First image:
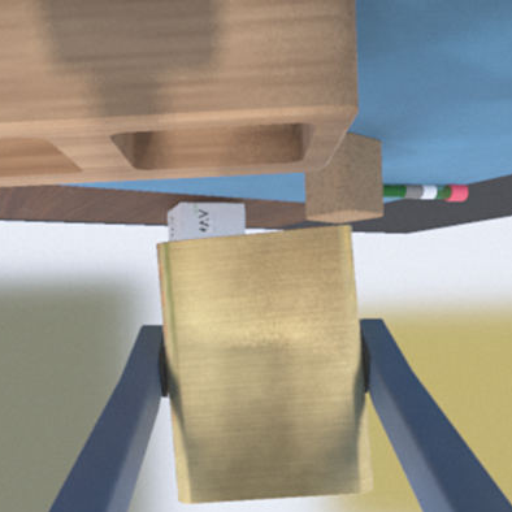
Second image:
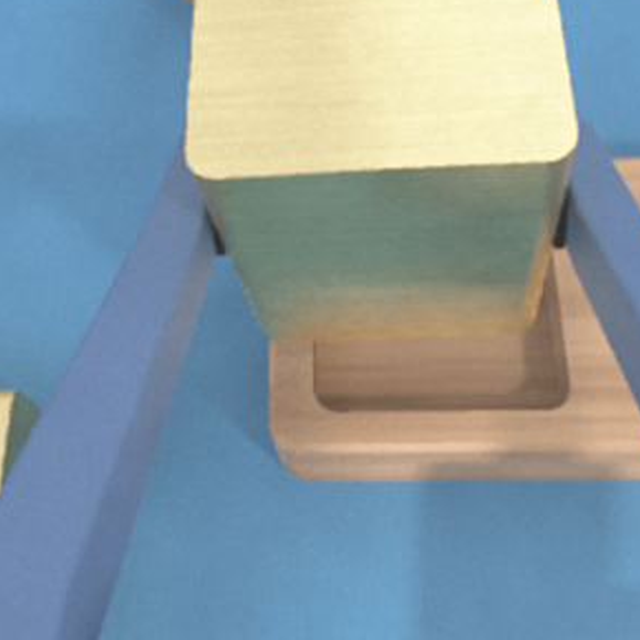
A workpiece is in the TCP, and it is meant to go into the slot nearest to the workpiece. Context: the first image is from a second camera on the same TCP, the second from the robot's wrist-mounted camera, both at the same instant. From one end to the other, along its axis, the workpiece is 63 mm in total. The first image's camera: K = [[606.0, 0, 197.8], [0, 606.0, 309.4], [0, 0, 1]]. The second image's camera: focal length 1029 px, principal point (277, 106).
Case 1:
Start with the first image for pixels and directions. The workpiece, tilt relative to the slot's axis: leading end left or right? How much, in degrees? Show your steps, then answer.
Leading end at (251, 241)
50 mm back along its center line: (267, 428)
If it were straight, that would be at (257, 429)
The difference has a component of 10.3 px right
At about 3.77 px/mm, that's 10.3 / 3.77 = 2.7 mm
Its tail end leans asin(2.7 / 50) = 3° that way, so its leading end points left
Final answer: Left, 3 degrees

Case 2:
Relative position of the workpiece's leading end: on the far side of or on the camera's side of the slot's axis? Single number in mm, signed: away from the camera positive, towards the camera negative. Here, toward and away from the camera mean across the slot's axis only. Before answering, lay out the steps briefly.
The first image: leading end at (251, 241), slot at (214, 149)
The second image: leading end at (391, 237), slot at (435, 312)
Let g be the gap along the axis, d the offset away from the first image's camera, and s the offset to the right in the first image
s ≈ 8.8 mm
In the first image it looks 23.9 mm out along the axis: 0.97 g + 0.25 d - 0.01 s = 23.9
In the second image it looks 11.5 mm out along the axis: 0.33 g + 0.92 d - 0.2 s = 11.5
Solving: g = 23.2 mm, d = 6.1 mm
Final answer: 6.1

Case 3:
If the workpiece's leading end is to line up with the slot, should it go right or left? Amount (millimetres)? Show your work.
Leading end at (251, 241), slot at (214, 149)
Gap along the axis ≈ 23.2 mm
Pushed straight in, it lands at (248, 153)
Its miss has a component of 33.7 px right
Scale that way ≈ 3.84 px/mm
Offset = 33.7 / 3.84 = 8.8 mm
Final answer: Left, 8.8 mm

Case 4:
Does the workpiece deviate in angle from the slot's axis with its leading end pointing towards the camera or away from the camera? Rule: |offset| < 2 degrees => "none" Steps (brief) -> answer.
If it were straight, the workpiece would be seen about 84° from end-on
It's seen about 84° from end-on
Its tail end leans 84 - 84 = 0°
Final answer: none

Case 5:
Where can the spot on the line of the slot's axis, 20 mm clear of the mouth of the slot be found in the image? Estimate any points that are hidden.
(217, 227)

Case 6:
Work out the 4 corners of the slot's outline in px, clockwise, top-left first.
(106, 133), (318, 121), (301, 162), (135, 170)

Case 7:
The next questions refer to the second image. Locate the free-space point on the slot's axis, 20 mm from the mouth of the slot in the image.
(441, 275)

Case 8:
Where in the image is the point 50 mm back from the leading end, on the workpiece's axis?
(377, 92)

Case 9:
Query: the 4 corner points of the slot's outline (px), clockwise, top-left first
(312, 225), (548, 219), (573, 410), (313, 412)

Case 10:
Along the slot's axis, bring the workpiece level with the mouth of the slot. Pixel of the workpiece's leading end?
(389, 283)

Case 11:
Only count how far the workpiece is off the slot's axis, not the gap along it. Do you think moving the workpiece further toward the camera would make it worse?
No

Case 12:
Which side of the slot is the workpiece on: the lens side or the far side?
the far side
